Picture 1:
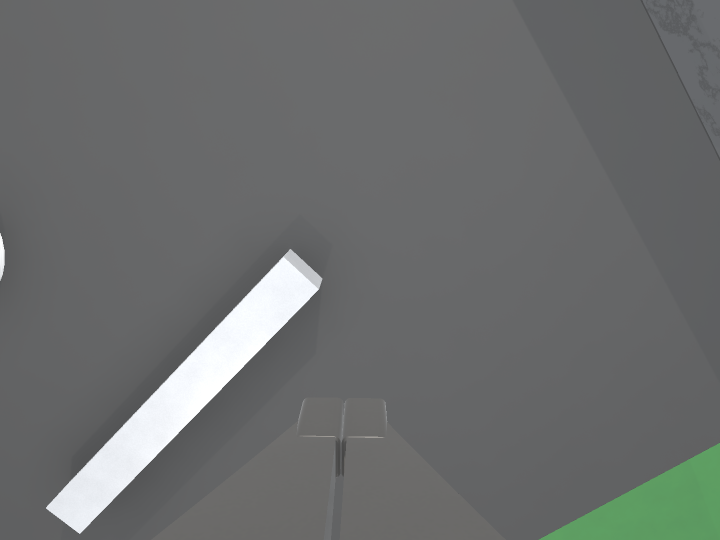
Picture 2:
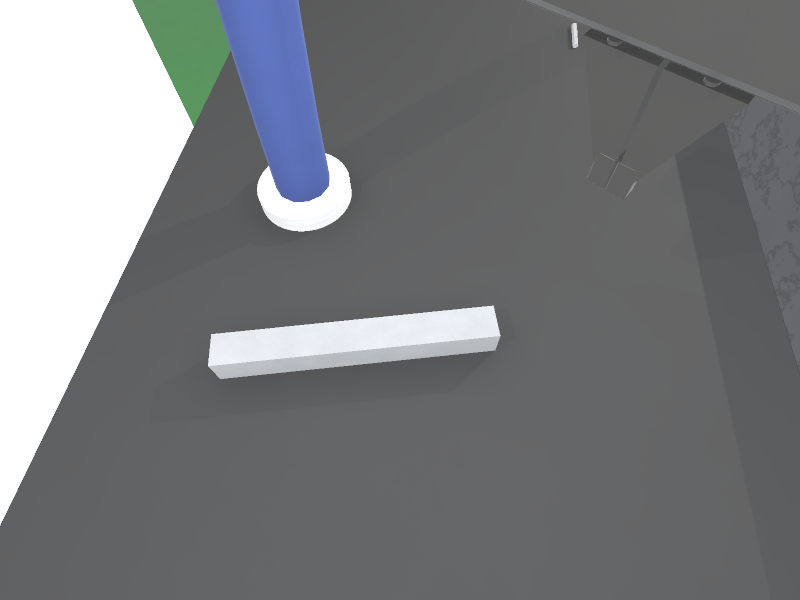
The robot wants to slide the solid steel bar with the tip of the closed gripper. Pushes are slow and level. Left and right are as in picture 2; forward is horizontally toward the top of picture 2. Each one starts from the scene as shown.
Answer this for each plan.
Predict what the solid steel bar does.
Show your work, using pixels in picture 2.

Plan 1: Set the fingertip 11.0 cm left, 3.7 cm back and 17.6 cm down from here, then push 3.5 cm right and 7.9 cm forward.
Center of mass: (356, 342)
Path: (388, 390) to (432, 298)
Looking along the push, its line passes 4.2 cm right of the center of mass.
Pushing on the right turns it counterclockwise.
Answer: It slides, and turns counterclockwise by about 25° (seen from above).

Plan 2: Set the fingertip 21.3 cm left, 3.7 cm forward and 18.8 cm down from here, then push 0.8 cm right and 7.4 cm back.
Center of mass: (356, 342)
Path: (268, 312) to (265, 396)
Looking along the push, its line passes 7.3 cm right of the center of mass.
Pushing on the right turns it counterclockwise.
Answer: It slides, and turns counterclockwise by about 25° (seen from above).
